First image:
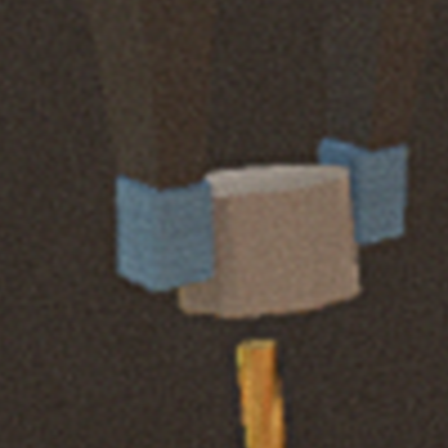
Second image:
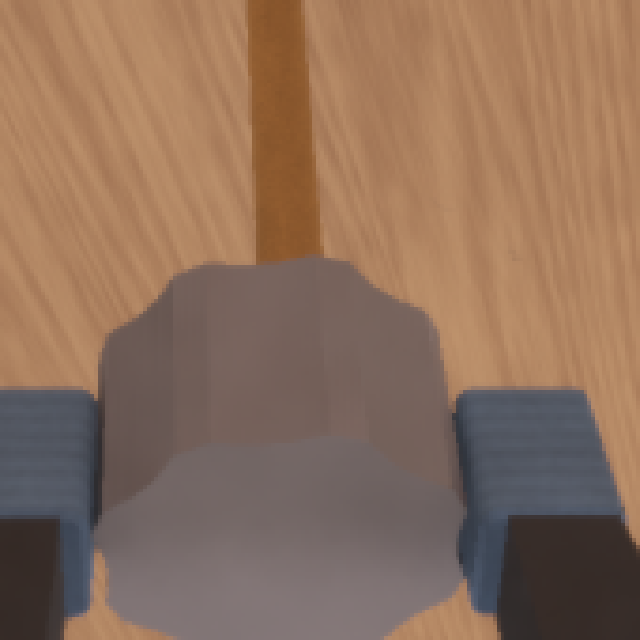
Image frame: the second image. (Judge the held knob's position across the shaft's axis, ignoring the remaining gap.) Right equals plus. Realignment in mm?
2.1 mm
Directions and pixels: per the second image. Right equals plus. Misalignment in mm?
-2.1 mm
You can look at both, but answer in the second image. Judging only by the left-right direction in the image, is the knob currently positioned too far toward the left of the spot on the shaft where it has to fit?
Yes
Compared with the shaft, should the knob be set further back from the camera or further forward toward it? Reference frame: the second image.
Further back
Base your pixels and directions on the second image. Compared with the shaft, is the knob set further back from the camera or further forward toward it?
Further forward
